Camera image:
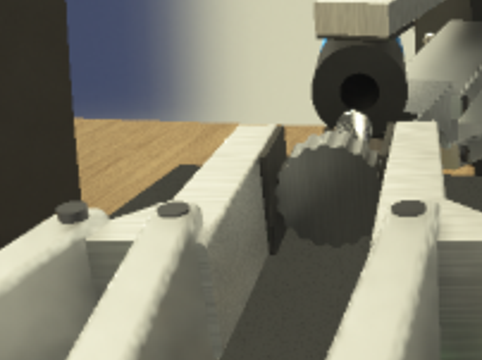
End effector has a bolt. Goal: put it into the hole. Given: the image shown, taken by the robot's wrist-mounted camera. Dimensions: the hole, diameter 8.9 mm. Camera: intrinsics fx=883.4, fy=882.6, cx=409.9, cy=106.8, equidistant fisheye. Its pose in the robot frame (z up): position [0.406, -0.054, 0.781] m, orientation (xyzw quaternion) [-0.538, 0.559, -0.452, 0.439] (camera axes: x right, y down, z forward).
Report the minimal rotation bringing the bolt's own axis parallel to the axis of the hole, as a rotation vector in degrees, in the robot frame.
[-1, 0, 5]

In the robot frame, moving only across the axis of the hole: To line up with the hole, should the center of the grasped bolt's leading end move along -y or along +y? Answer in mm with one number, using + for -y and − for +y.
+1

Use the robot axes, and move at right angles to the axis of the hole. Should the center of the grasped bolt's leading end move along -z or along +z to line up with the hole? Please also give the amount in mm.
3 mm +z

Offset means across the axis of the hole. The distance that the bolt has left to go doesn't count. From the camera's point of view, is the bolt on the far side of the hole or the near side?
The far side

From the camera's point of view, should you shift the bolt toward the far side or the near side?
The near side

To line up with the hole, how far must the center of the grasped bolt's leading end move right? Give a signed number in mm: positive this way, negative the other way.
+1

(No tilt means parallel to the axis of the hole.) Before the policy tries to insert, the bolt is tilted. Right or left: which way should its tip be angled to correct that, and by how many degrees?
Left, 5 degrees

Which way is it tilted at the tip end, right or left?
right

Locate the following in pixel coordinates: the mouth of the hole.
(359,92)

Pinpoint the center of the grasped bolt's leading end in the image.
(354,128)

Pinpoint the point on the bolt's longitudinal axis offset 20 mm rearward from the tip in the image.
(342,162)

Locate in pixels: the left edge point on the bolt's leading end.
(335,126)

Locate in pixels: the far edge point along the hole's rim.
(358,111)

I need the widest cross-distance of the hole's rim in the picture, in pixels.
40

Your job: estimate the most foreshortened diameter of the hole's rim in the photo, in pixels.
38

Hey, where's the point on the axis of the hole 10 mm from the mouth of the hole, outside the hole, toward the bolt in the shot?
(358,105)

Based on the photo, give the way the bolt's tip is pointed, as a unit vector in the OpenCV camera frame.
[0.05, -0.30, 0.95]
